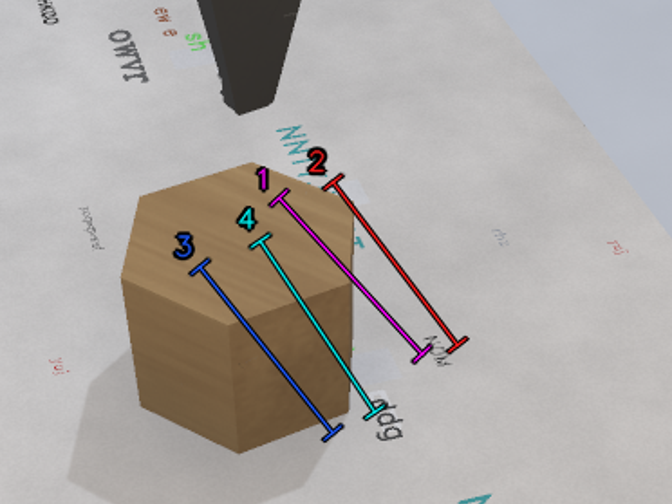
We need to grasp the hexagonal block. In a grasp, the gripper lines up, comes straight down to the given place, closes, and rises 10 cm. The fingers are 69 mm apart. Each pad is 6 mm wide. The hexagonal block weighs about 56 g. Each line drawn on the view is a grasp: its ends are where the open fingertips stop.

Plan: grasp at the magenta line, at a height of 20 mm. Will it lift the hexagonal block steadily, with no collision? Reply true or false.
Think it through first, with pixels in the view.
Open fingertips: (279, 197) and (422, 354)
Way in: clear.
The fingers overlap it by 22 mm from their tips.
They meet a corner or a slope.
That's too steep for friction to hold.
Answer: false
